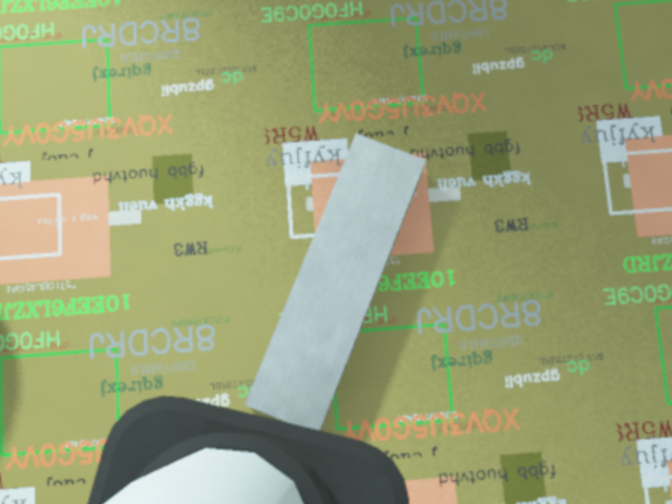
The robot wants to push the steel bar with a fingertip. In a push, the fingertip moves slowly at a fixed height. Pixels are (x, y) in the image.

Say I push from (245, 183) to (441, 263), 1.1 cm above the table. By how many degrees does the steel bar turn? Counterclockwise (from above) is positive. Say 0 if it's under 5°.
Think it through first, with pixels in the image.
In the image, it goes mostly right.
The center of mass is at (337, 282).
The push's line passes above the center of mass.
Pushing right, above the center of mass, turns it clockwise.
Answer: -46
